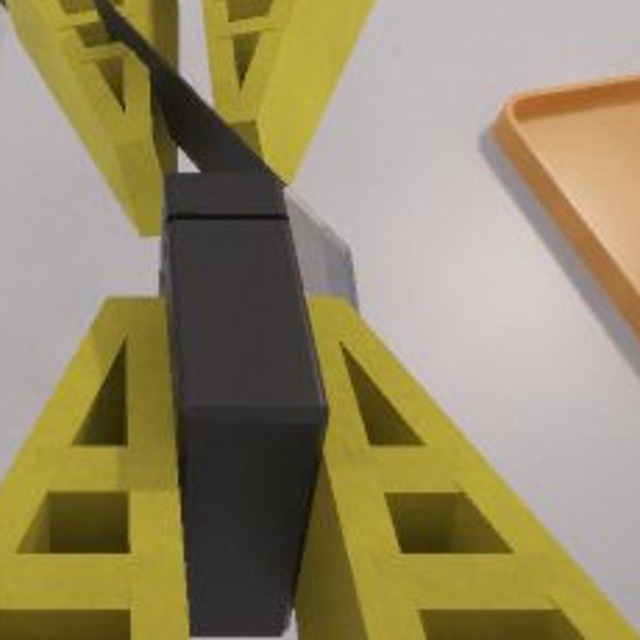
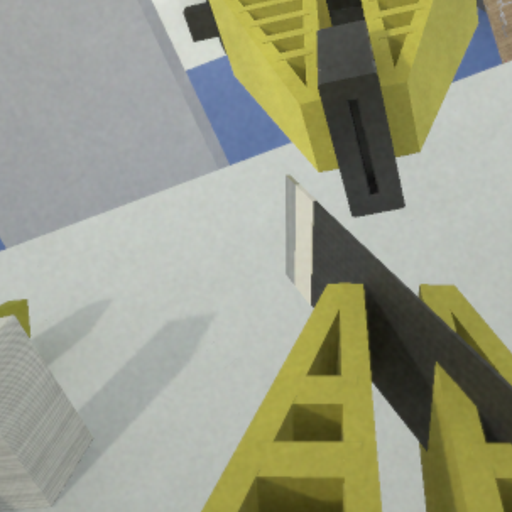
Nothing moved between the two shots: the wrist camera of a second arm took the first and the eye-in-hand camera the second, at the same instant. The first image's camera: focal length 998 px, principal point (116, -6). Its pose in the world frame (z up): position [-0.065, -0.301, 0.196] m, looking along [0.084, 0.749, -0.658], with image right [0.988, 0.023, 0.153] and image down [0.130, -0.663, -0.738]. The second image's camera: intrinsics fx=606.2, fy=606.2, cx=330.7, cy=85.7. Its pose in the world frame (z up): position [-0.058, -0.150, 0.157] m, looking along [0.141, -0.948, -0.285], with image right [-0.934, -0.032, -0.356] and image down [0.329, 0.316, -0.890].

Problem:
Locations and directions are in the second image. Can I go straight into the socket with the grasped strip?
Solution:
No. Tilt the grasped strip's tail end 28° left and 8° away from the camera, pivoting on its tip. Twist it 17° counterclockwise, as seen from its tail end. Move the grasped strip 14 mm right and 11 mm towards the camera. Then slide it straight in.

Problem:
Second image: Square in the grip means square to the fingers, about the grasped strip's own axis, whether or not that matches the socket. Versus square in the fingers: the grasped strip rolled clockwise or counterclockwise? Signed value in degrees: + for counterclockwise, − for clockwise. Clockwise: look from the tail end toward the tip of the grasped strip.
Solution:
0
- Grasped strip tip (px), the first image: (355, 304)
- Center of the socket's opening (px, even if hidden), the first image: (212, 290)
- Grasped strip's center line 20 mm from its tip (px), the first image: (244, 184)
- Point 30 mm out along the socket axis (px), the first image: (191, 97)
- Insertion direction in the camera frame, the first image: [0.00, 0.52, -0.85]
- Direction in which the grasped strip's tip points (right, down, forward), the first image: [0.48, 0.49, -0.73]
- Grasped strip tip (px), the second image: (287, 225)
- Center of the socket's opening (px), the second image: (364, 150)
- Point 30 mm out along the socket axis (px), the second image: (382, 277)
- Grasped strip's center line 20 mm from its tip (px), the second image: (345, 289)
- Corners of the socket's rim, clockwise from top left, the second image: (348, 101), (356, 100), (378, 194), (370, 195)
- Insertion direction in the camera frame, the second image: [-0.03, -0.47, 0.88]
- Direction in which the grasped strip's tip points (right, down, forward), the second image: [-0.49, -0.29, 0.82]
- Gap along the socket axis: 6 mm
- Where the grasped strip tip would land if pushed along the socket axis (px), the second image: (288, 204)
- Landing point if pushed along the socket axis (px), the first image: (367, 350)
